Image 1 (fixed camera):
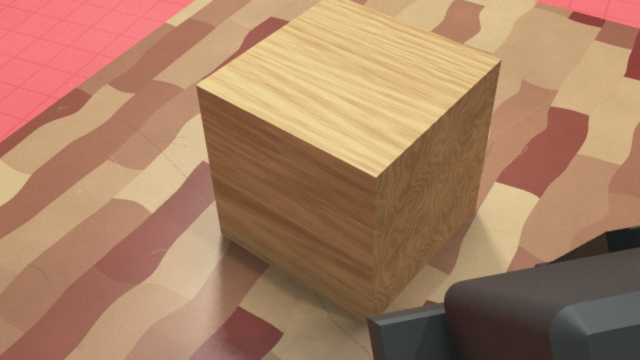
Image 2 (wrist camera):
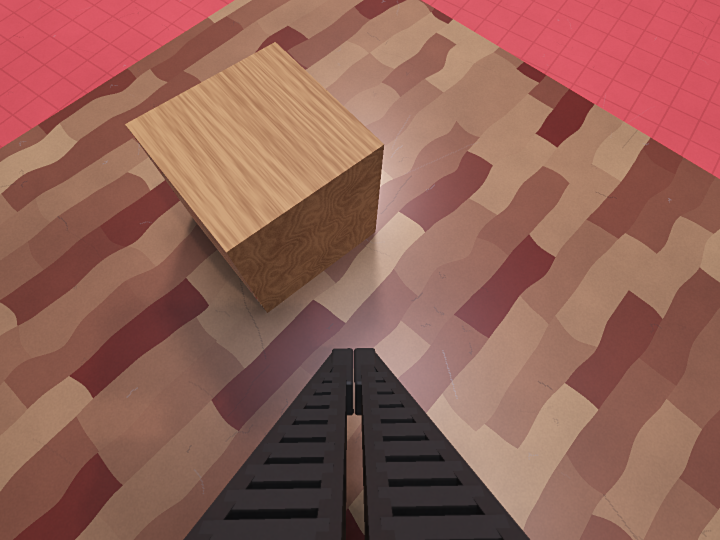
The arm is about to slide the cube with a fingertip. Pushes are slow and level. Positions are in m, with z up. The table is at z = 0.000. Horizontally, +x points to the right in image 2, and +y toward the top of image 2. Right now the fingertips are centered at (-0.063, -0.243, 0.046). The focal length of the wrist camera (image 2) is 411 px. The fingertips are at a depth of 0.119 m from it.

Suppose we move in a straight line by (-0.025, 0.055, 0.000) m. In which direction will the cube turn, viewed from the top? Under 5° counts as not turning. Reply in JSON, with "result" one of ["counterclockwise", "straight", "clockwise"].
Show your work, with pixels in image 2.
The push goes from (353, 362) to (280, 199).
In image 2, it goes mostly up.
The center of mass is at (271, 187). Projected to the push's height, it's at (262, 160).
The push's line passes through the center of mass.
Pushing up, through the center of mass, slides it with almost no turn.
Answer: {"result": "straight"}
